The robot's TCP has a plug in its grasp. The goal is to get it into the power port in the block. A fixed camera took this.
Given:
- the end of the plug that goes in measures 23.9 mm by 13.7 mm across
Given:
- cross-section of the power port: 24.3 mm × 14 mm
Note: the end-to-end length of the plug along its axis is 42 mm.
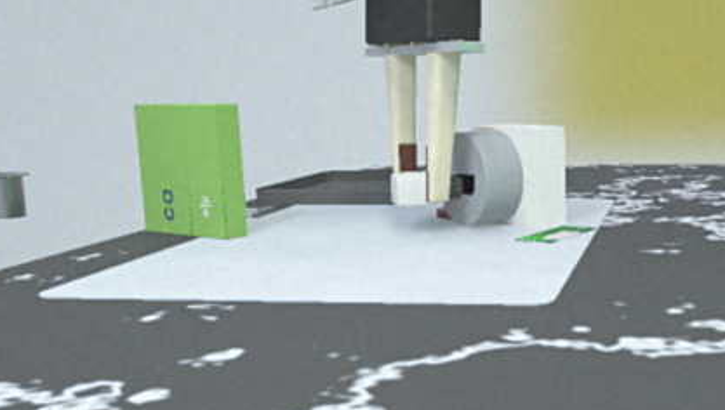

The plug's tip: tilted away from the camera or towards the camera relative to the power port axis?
towards
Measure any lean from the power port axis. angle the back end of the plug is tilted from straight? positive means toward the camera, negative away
-19.8°
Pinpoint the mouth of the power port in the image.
(465, 184)
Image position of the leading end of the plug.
(458, 186)
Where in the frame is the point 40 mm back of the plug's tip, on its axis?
(397, 189)
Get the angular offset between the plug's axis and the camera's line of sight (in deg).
78.8°
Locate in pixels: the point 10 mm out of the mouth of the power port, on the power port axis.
(452, 185)
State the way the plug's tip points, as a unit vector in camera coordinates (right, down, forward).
[0.97, -0.08, 0.25]
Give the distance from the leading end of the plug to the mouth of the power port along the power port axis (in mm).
5.5 mm
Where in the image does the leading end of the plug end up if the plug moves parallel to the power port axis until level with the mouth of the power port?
(465, 186)
